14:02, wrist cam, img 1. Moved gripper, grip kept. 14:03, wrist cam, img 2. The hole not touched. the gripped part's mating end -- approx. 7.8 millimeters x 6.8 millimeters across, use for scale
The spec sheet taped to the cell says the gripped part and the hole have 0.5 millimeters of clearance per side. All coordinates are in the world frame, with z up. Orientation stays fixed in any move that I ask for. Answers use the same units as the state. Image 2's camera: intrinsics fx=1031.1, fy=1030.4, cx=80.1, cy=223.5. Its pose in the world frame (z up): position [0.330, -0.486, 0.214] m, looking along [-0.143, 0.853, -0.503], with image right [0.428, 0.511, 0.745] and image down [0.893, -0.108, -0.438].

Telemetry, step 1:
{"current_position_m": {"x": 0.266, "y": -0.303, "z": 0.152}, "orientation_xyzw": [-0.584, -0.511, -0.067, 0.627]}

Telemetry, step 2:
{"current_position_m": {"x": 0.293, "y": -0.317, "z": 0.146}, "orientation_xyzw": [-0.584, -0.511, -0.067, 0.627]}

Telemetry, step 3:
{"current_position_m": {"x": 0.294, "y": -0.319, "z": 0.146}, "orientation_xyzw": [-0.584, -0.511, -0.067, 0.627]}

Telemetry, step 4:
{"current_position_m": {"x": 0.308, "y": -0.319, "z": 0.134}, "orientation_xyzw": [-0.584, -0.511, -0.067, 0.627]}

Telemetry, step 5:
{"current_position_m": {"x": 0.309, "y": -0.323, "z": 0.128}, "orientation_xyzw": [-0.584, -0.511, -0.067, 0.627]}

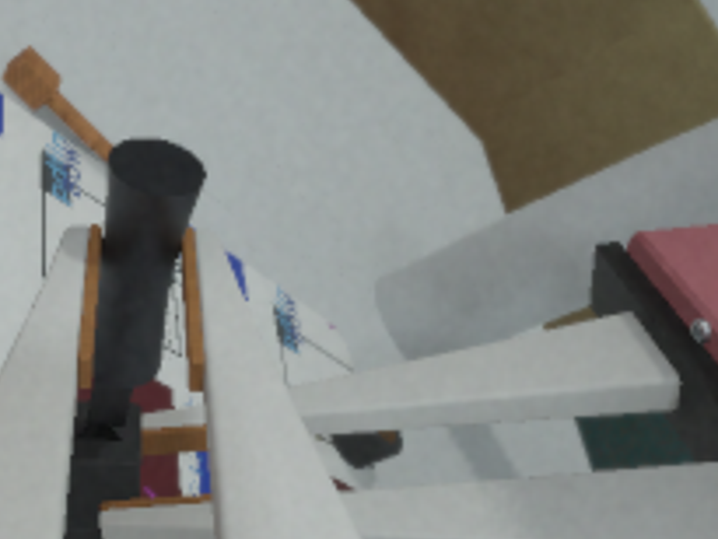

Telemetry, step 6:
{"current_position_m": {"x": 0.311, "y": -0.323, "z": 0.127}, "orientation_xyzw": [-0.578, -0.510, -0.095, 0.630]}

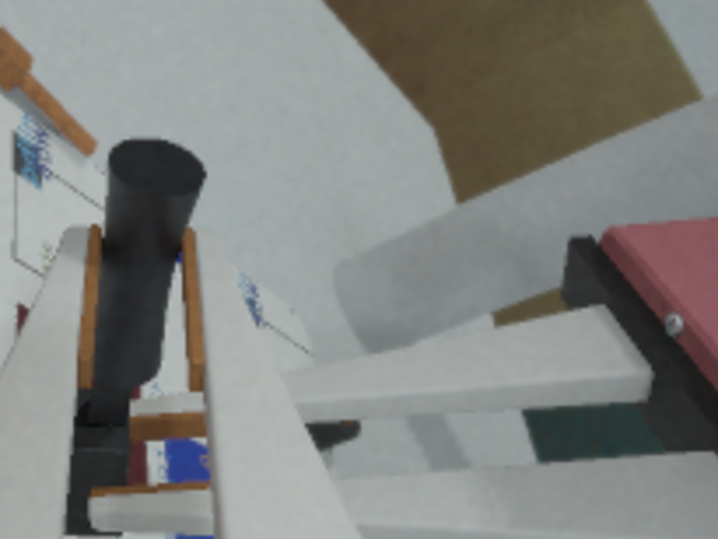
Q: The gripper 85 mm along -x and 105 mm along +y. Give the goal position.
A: {"x": 0.226, "y": -0.218, "z": 0.127}
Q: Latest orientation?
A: [-0.578, -0.510, -0.095, 0.630]
